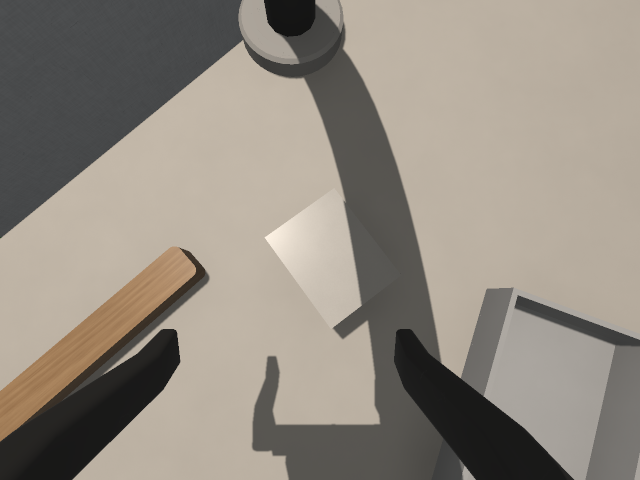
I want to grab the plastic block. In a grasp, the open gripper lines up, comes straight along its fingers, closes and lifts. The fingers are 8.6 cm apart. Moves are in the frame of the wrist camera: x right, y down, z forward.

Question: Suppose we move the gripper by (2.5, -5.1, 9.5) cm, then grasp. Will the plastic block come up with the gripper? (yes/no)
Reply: no

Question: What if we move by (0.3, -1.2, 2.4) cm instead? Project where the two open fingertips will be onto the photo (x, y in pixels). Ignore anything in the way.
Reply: (206, 306) and (390, 306)

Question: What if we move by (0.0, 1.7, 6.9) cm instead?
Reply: (225, 340) and (370, 340)

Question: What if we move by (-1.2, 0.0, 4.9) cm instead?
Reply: (193, 319) and (353, 319)

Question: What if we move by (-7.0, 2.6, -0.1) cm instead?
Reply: (0, 414) and (219, 413)

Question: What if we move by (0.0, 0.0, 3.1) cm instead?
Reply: (204, 327) and (381, 327)

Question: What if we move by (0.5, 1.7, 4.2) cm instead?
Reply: (222, 354) and (388, 354)

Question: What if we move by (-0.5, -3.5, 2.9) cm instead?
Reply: (193, 254) and (372, 255)

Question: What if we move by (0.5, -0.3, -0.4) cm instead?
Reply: (187, 343) and (410, 343)
